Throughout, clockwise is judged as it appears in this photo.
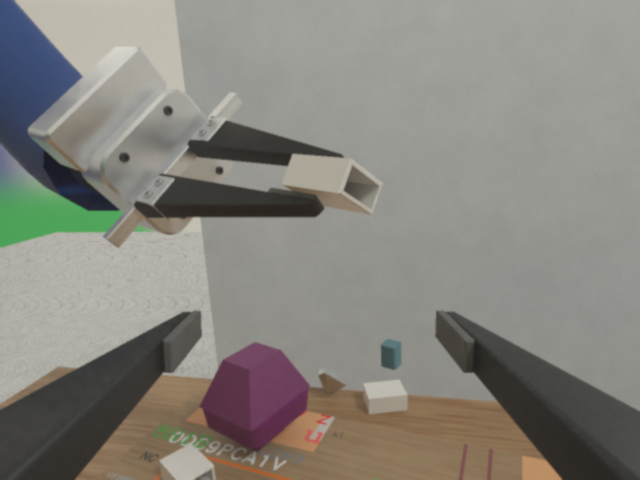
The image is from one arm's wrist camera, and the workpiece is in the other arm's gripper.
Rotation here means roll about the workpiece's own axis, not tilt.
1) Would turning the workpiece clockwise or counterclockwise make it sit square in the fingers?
Clockwise
